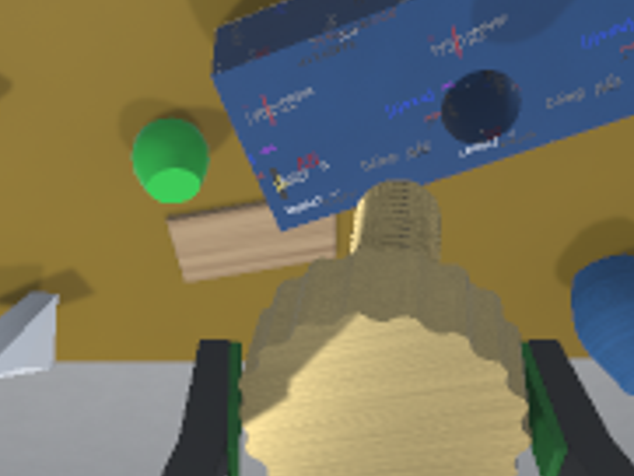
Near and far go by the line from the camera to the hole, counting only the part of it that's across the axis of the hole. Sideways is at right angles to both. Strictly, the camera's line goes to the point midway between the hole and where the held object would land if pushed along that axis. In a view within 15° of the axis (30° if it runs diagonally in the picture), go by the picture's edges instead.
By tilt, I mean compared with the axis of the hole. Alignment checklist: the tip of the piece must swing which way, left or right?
left

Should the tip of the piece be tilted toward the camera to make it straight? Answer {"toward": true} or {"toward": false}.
{"toward": true}

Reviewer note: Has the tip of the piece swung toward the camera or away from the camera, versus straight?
The tip has swung 6° away from the camera.

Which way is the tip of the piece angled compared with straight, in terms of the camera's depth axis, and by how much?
Away from the camera, 6°

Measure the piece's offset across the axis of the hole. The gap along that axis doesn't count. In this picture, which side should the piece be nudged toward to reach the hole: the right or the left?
It should be nudged toward the right.
